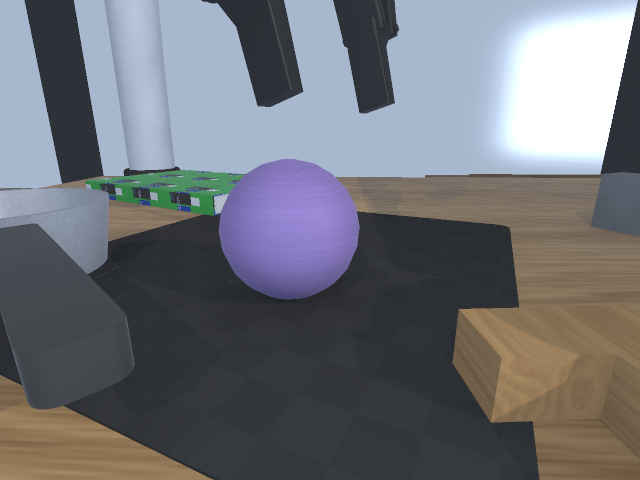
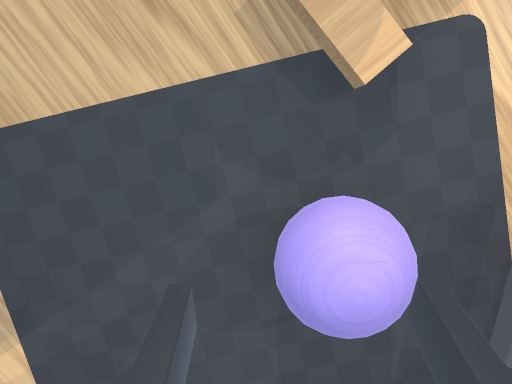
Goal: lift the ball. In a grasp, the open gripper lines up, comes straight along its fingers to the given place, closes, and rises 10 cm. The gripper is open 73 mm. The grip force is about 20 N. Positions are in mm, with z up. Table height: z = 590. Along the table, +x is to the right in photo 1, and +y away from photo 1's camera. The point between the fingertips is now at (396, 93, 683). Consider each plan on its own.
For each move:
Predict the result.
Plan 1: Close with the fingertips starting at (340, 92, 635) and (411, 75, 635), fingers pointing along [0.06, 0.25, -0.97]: It's held firmly, and lifts cleanly.
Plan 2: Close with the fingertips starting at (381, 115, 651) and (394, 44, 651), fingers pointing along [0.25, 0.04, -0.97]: It slips out of the fingers as they lift.
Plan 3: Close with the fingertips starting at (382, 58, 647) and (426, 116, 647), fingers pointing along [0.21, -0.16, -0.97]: A finger hits the ball on the way in.
